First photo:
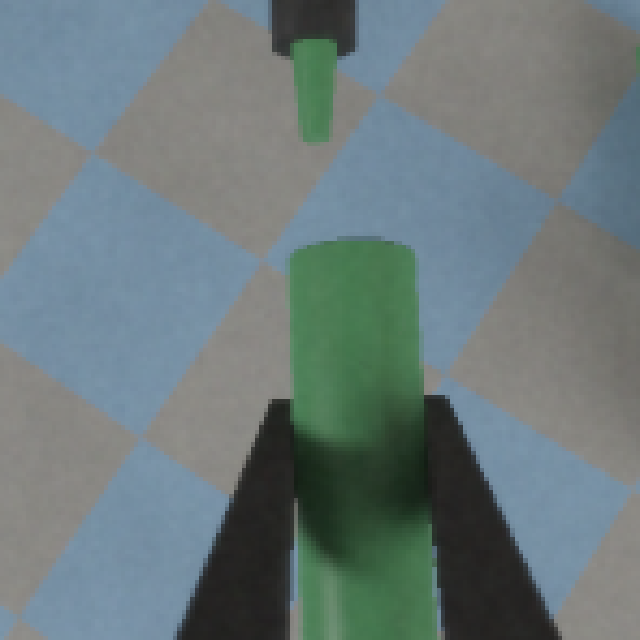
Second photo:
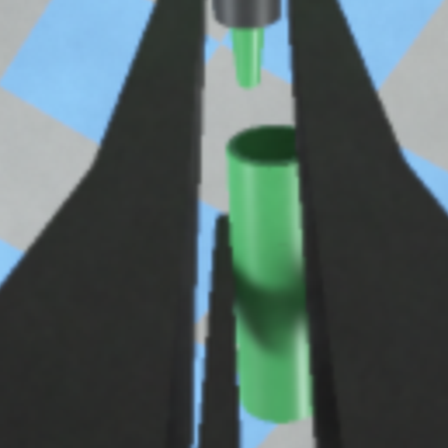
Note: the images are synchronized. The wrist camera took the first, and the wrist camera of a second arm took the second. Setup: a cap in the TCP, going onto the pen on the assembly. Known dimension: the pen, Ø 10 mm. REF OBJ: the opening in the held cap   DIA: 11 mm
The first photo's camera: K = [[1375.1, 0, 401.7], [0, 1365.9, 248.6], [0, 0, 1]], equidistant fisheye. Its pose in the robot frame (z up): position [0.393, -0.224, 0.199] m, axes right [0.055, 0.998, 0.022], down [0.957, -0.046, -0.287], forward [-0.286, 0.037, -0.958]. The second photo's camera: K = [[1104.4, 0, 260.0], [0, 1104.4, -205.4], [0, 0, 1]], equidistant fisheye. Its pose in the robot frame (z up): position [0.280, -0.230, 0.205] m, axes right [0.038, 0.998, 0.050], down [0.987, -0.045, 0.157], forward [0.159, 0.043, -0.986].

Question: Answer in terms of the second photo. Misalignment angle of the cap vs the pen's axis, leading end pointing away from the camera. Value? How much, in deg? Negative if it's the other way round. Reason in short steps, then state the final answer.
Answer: Leading end at (272,143)
30 mm back along its center line: (278,312)
If it were straight, that would be at (274,303)
The difference has a component of 9.7 px nearer to the camera
At about 4.04 px/mm, that's 9.7 / 4.04 = 2.4 mm
Its back end leans asin(2.4 / 30) = 5° that way, so its leading end points further from the camera
Answer: 5
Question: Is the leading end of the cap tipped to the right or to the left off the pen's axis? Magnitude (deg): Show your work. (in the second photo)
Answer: Leading end at (272,143)
30 mm back along its center line: (278,312)
If it were straight, that would be at (274,303)
The difference has a component of 4.4 px to the right
At about 6.5 px/mm, that's 4.4 / 6.5 = 0.7 mm
Its back end leans asin(0.7 / 30) = 1° that way, so its leading end points to the left
Answer: left, 1°
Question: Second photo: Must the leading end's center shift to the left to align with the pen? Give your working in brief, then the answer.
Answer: Leading end at (272,143), pen at (248,83)
Gap along the axis ≈ 11.9 mm
Pushed straight on, it lands at (272,71)
Its miss has a component of 23.9 px to the right
Scale that way ≈ 7.34 px/mm
Offset = 23.9 / 7.34 = 3.3 mm
Answer: yes
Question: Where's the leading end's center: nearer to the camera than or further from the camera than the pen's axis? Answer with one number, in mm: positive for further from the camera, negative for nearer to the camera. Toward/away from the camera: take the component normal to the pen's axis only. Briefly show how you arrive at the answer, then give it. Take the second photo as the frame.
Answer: The second photo: leading end at (272,143), pen at (248,83)
The first photo: leading end at (351,256), pen at (315,139)
Let g be the gap along the axis, d the offset away from the second photo's camera, and s the offset to the right in the second photo
s ≈ 3.3 mm
In the second photo it looks 8.8 mm out along the axis: 0.88 g - 0.48 d + 0.01 s = 8.8
In the first photo it looks 12.3 mm out along the axis: 0.96 g + 0.29 d - 0.02 s = 12.3
Solving: g = 11.8 mm, d = 3.4 mm
Answer: 3.4
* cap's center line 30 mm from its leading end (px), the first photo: (365,545)
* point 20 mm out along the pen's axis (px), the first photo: (319,329)
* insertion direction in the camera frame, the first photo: [-0.03, -0.98, 0.21]
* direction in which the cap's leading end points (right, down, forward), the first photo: [-0.05, -0.96, 0.29]
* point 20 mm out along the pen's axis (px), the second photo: (250,203)
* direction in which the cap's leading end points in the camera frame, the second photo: [-0.04, -0.99, -0.16]
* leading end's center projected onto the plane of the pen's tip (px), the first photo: (349,147)
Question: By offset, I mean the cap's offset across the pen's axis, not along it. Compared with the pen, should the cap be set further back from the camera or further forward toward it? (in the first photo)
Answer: Further forward
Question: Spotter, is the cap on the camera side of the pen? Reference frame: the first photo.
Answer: No
